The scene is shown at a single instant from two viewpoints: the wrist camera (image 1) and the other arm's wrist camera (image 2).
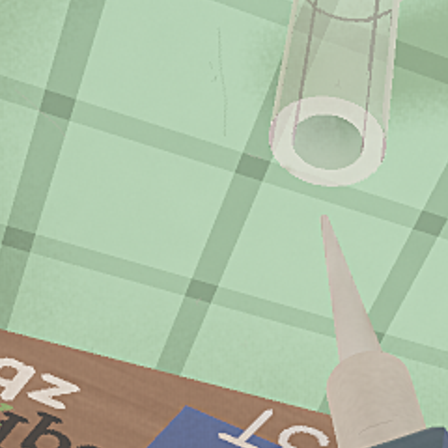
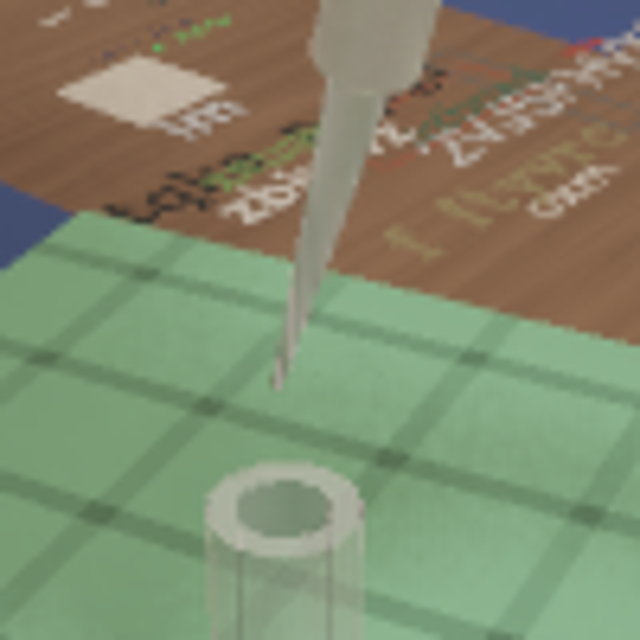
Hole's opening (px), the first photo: [327, 142]
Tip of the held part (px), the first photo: [324, 218]
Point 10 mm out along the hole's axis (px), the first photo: [321, 192]
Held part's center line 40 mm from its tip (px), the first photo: [372, 398]
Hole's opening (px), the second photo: [284, 508]
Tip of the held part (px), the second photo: [276, 385]
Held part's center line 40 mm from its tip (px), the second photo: [371, 36]
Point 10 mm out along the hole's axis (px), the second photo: [283, 422]
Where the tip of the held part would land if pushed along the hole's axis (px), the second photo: [279, 513]
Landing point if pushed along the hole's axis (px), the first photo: [333, 145]
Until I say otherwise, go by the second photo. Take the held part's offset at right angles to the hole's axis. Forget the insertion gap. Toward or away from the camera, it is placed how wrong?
Too much toward the camera
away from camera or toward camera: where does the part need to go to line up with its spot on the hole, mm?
away from camera, 1 mm
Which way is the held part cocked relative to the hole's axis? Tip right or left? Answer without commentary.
Left
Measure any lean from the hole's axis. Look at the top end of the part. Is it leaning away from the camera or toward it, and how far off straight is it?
Toward the camera, 14 degrees
